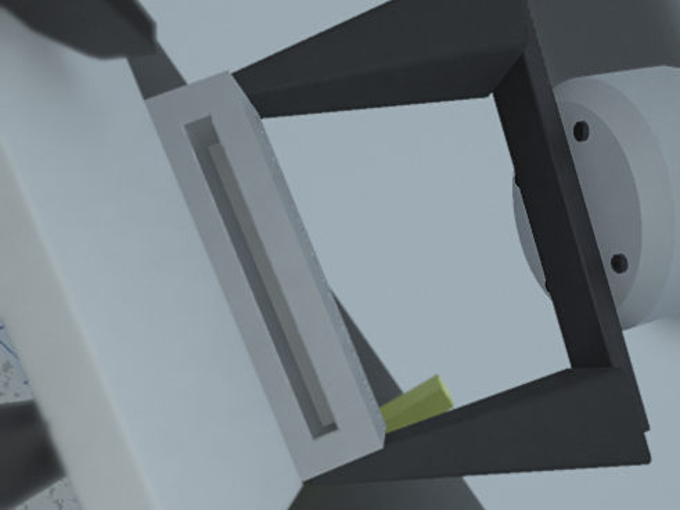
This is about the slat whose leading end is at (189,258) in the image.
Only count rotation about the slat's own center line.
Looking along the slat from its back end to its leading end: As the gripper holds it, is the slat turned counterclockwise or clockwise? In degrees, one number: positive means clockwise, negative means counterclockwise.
-21.6
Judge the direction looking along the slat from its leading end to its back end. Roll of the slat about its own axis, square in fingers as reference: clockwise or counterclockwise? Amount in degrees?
21.6° clockwise
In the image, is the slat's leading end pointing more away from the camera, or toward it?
away
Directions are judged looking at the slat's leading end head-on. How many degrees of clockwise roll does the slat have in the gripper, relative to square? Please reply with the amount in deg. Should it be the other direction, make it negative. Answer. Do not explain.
21.6
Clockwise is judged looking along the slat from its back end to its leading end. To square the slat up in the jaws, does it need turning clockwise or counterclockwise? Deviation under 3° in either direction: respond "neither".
clockwise
